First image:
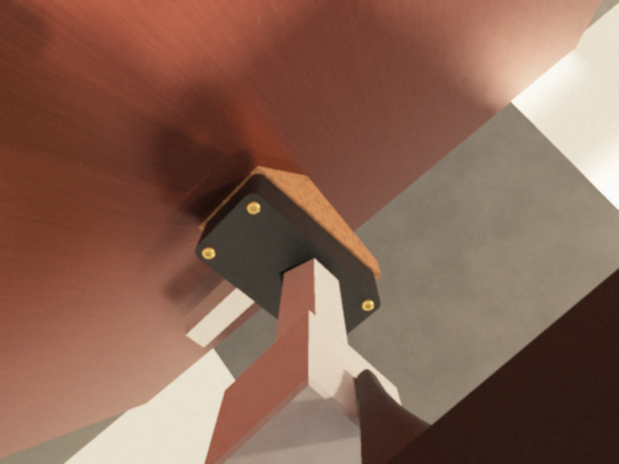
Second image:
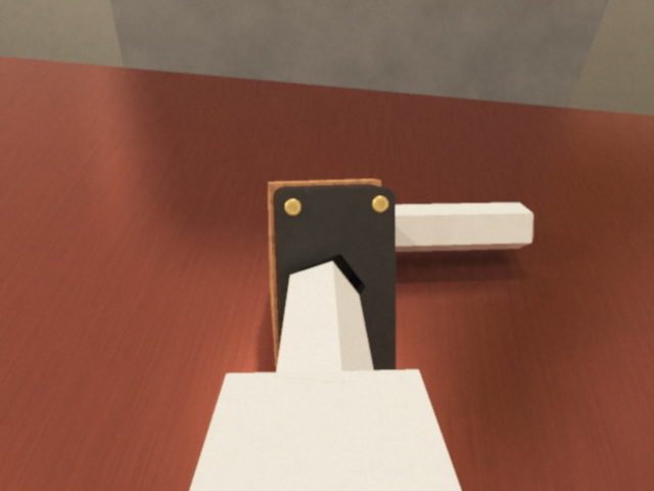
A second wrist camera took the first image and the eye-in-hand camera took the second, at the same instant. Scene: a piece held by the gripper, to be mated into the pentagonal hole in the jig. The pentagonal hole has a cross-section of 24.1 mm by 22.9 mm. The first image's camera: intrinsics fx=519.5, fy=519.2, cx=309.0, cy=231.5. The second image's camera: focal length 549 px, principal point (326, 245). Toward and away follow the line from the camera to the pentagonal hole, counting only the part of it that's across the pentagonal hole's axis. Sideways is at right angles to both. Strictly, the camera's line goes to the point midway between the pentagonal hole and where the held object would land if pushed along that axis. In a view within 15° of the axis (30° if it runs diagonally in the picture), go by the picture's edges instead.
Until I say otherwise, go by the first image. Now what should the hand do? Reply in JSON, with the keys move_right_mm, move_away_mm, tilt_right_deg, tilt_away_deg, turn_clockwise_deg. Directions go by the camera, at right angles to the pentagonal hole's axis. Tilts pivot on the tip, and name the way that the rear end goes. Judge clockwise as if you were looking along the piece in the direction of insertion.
{"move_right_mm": -2.4, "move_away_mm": 2.9, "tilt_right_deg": 0, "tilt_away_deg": 10, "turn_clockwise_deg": 0}
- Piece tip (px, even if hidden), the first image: (310, 284)
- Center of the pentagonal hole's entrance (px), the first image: (304, 283)
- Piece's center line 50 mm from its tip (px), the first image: (310, 337)
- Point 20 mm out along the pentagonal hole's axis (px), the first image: (304, 308)
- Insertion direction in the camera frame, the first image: [0.00, -0.43, 0.90]
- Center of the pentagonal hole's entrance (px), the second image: (329, 288)
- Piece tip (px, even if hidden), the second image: (321, 294)
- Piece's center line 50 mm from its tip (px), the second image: (322, 369)
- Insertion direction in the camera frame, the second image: [-0.14, -0.16, 0.98]
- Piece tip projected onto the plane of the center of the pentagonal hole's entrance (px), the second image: (319, 290)
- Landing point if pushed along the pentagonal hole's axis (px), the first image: (310, 277)
